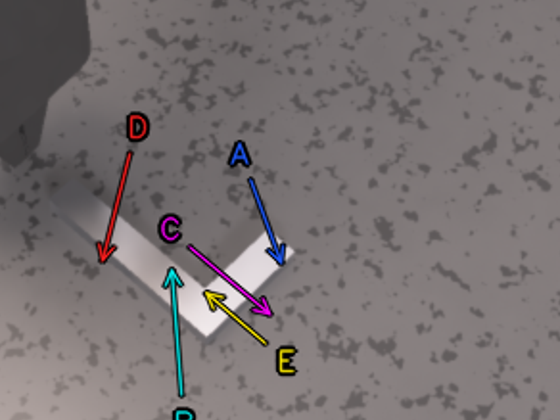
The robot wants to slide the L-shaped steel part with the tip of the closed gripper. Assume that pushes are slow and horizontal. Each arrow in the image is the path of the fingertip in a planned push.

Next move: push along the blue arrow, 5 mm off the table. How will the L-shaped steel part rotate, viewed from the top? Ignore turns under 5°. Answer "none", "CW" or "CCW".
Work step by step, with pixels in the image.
The push goes from [250, 179] to [281, 262].
In the image, it goes mostly down.
The center of mass is at [170, 264].
The push's line passes right of the center of mass.
Pushing down, right of the center of mass, turns it clockwise.
Answer: CW
